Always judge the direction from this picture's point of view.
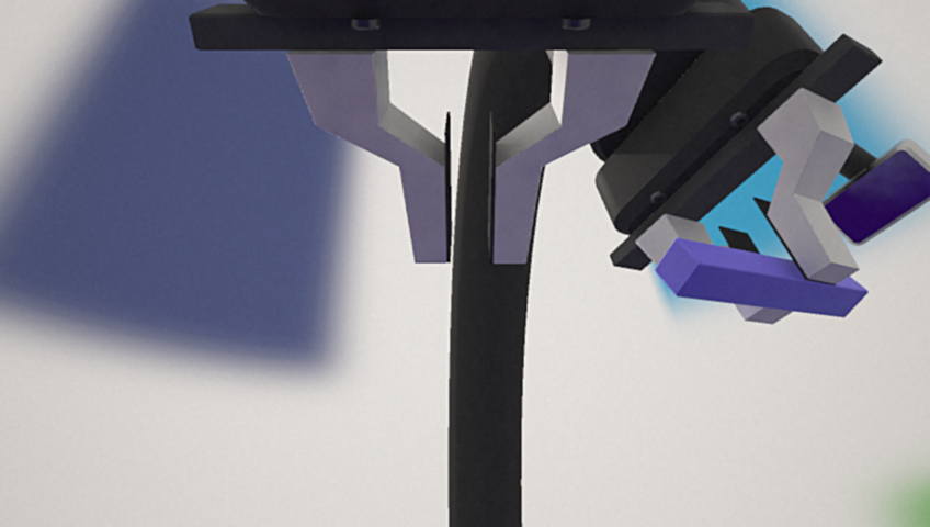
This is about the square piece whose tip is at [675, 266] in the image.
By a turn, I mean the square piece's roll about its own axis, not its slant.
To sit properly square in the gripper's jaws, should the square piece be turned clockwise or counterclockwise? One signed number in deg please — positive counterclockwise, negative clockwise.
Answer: -15.5
